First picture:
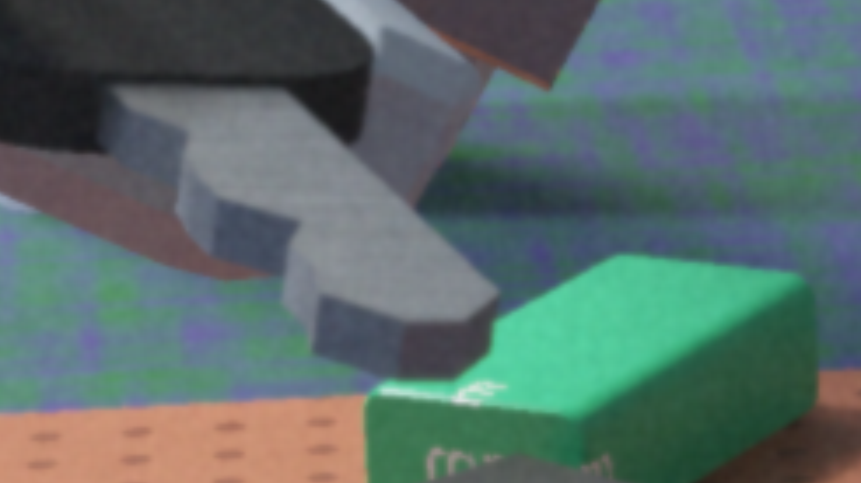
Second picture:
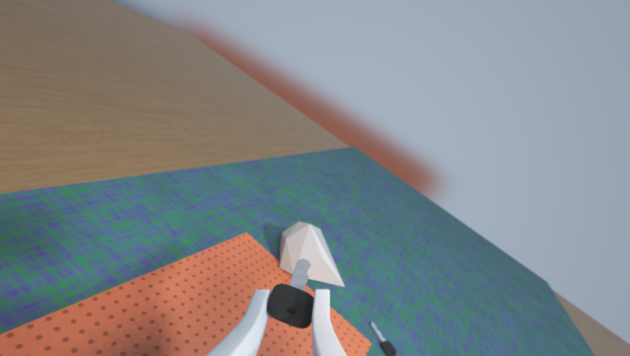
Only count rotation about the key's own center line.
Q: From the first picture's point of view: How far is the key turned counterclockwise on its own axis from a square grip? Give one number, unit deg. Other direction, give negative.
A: +22.7
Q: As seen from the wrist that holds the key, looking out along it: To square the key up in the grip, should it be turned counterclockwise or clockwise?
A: Counterclockwise
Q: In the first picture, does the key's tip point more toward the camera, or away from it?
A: Toward
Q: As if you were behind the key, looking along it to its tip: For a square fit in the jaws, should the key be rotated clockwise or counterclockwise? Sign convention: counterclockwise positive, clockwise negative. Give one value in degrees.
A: +22.7
